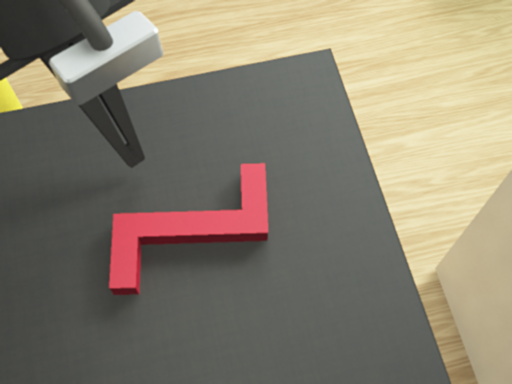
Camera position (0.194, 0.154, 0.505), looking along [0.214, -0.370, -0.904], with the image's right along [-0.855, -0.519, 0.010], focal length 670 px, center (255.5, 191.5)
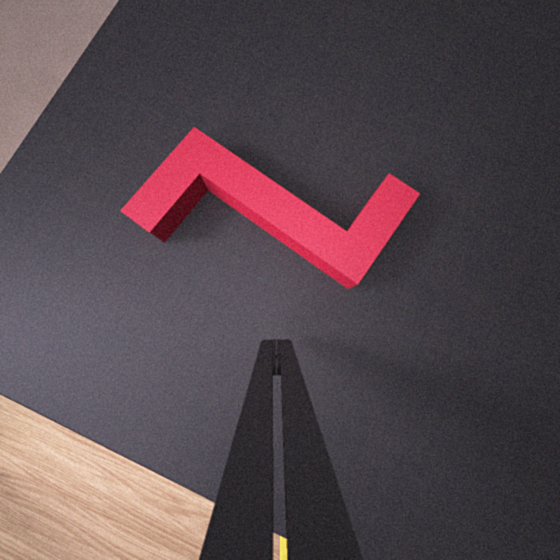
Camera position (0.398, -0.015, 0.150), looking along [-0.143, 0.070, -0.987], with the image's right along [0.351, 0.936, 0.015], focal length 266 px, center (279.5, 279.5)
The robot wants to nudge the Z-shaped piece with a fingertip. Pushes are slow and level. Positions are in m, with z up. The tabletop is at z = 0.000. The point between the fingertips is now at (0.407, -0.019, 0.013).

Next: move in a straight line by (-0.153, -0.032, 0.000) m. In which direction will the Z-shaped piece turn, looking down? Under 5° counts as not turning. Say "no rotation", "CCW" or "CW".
CW

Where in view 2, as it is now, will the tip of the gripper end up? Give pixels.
(131, 108)

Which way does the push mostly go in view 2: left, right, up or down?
up

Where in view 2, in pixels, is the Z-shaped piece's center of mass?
(272, 209)

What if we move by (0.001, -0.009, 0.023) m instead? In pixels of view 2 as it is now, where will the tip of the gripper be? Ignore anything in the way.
(255, 357)
